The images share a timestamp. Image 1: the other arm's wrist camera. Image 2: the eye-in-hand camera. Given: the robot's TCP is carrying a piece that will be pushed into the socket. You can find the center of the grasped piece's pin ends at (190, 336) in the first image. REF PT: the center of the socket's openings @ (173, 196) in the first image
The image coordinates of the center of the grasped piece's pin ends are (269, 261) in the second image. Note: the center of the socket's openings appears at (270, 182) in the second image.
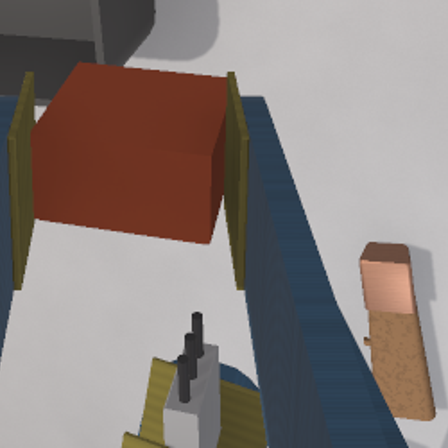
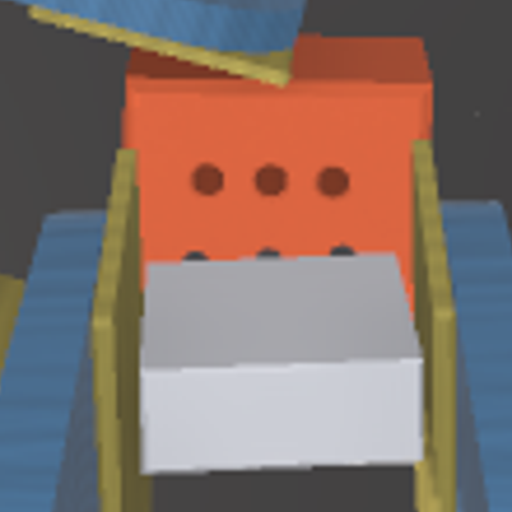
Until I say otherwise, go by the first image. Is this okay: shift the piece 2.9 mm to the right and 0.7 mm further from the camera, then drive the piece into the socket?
Not yet. That move goes the wrong way. Tilt the piece's back end 2° to the left, pivoting on its tip. Twist it 3° clockwise, as seen from its back end. Shift the piece 2.9 mm to the left and 0.7 mm further from the camera. Then slide it straight in.
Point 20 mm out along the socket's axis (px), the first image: (173, 297)
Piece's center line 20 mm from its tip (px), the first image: (193, 426)
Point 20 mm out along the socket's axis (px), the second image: (270, 266)
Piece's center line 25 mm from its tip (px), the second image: (280, 393)
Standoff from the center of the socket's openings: 27.4 mm
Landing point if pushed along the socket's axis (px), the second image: (269, 146)
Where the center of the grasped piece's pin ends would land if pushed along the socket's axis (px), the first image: (191, 199)
